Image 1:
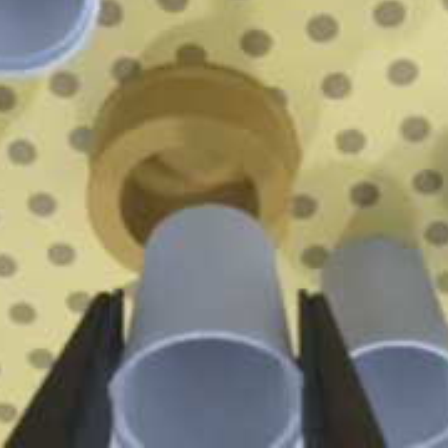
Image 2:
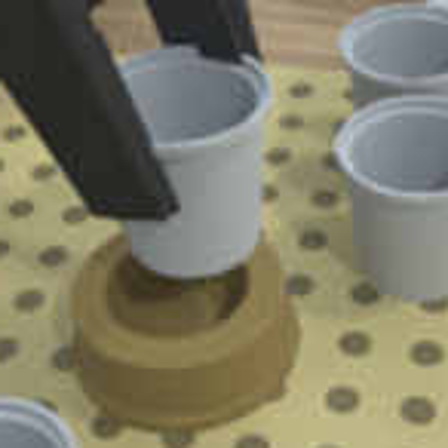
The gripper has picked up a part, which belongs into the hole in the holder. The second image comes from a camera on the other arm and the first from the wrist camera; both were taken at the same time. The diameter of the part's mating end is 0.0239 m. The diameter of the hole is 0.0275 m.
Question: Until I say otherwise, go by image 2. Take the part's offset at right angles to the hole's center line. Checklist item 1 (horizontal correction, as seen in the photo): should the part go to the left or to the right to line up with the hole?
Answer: Left
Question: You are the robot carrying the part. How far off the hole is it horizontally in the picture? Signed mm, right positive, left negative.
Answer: +5.0 mm
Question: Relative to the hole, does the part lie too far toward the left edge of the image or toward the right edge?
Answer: It lies too far toward the right edge.
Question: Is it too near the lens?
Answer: No
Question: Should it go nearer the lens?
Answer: Yes
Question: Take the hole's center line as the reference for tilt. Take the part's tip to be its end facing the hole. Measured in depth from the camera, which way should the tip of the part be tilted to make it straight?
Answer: Away from the camera
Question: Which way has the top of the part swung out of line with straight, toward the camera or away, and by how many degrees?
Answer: Away from the camera, 2°
